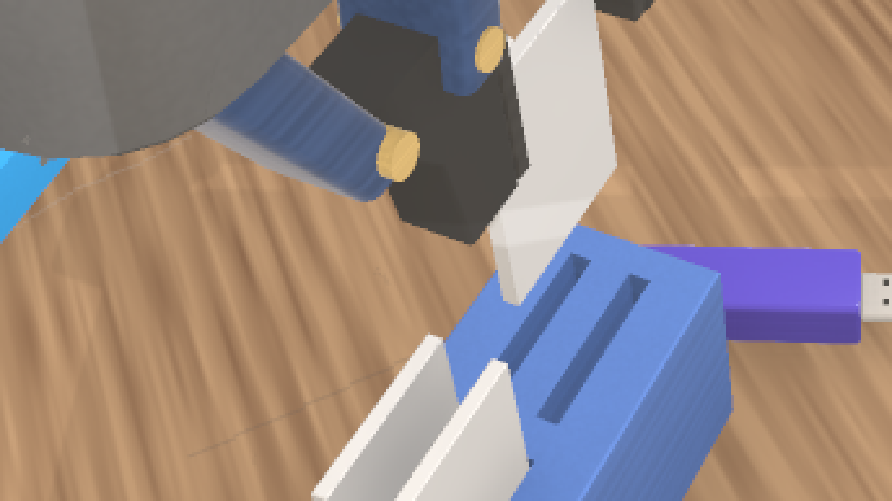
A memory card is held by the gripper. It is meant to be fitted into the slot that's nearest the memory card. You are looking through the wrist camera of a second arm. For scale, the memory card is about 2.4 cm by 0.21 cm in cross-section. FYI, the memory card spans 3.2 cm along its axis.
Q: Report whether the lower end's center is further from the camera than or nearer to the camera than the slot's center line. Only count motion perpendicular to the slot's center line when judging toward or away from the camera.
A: nearer
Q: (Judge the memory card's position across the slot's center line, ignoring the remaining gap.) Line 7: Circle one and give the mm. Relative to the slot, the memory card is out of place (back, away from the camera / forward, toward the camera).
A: Forward, toward the camera, 1.9 mm
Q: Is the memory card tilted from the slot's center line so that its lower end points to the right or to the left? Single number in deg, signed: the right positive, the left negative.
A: 0
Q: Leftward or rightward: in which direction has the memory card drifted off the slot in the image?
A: Leftward
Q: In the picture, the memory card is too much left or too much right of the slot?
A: Too much left
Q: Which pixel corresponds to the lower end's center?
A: (562, 232)
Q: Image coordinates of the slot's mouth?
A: (594, 346)
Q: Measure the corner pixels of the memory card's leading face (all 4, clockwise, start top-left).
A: (602, 162), (617, 167), (519, 307), (503, 301)
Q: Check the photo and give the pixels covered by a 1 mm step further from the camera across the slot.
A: 6.2
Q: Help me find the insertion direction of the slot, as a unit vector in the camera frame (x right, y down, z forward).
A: [0.10, 0.77, 0.63]
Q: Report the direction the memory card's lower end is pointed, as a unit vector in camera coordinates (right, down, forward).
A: [0.10, 0.77, 0.63]
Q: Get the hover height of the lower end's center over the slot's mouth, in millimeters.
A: 24.3 mm
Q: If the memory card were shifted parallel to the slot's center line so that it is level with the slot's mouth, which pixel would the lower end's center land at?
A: (584, 360)
